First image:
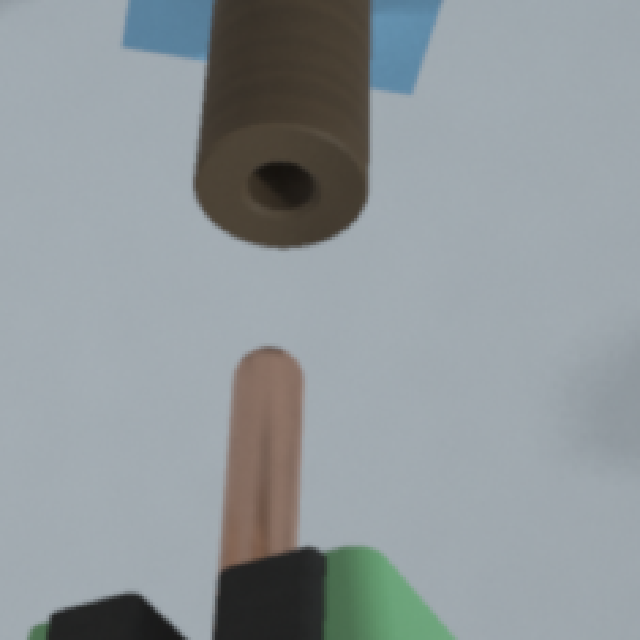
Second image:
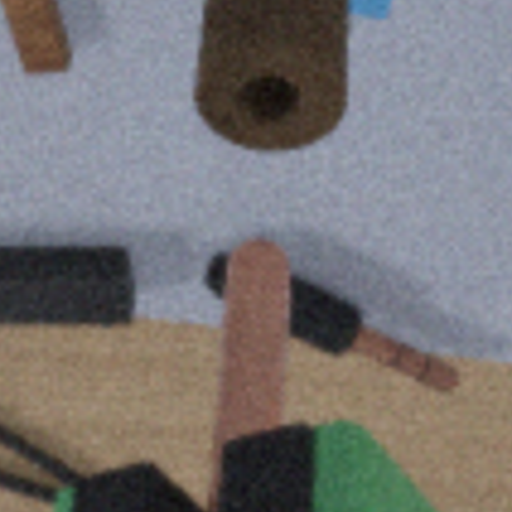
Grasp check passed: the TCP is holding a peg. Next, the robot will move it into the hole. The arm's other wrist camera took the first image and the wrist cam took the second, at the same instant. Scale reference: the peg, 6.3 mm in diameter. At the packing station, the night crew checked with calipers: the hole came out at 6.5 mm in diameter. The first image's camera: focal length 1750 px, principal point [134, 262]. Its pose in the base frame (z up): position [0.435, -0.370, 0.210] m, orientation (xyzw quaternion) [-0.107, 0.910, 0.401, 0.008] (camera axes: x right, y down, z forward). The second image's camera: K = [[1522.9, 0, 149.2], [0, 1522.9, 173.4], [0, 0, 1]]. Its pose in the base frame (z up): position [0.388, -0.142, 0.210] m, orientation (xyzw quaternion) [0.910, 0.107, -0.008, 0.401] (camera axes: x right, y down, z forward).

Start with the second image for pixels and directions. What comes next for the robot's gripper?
It's lined up and straight, so slide it straight in.
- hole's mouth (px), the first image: [280, 190]
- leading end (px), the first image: [270, 355]
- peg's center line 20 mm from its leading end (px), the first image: [258, 547]
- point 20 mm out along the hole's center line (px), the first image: [270, 351]
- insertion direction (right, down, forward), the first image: [0.10, -0.73, 0.68]
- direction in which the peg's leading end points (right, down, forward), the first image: [0.10, -0.73, 0.68]
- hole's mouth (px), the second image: [270, 101]
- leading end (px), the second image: [260, 245]
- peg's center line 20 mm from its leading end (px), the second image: [249, 413]
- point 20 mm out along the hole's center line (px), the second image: [260, 241]
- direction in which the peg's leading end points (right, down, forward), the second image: [0.10, -0.73, 0.68]
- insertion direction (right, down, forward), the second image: [0.10, -0.73, 0.68]
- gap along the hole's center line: 21 mm
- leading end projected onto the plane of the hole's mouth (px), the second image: [270, 102]
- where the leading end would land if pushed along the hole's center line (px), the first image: [280, 190]
